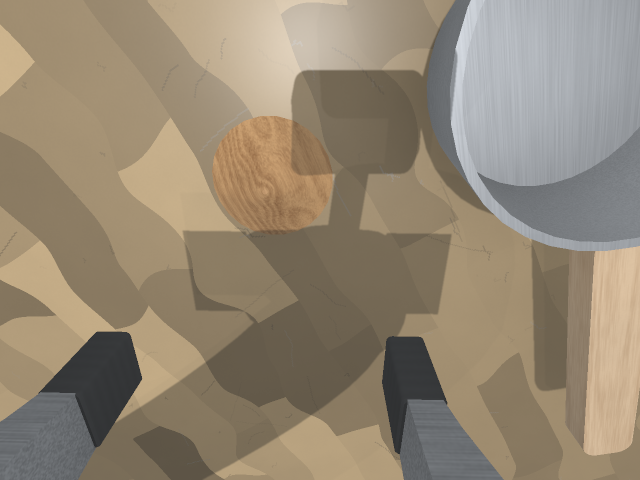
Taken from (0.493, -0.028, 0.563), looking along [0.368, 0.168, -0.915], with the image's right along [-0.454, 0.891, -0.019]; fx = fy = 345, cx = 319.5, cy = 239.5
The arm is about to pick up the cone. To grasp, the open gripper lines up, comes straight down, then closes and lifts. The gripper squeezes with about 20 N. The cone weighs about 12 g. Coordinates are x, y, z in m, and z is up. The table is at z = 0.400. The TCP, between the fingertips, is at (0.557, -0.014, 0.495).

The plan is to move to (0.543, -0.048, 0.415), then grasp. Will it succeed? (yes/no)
no
